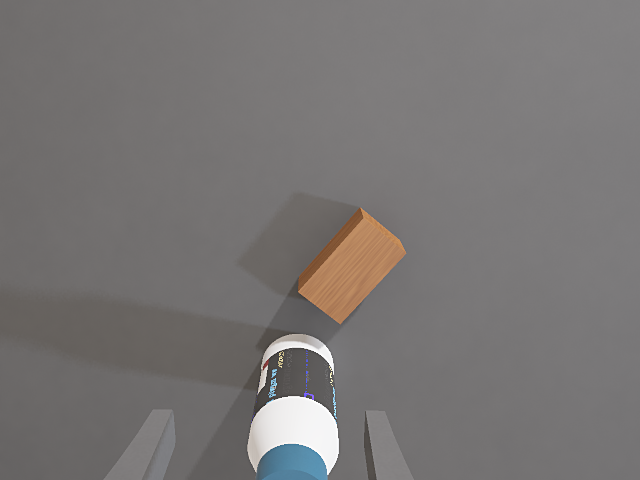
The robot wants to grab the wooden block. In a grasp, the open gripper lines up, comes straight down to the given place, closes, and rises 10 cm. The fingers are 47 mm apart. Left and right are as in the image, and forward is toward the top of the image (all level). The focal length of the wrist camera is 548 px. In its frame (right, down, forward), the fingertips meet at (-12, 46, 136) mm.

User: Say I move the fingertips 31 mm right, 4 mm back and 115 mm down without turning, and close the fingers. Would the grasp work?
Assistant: No.
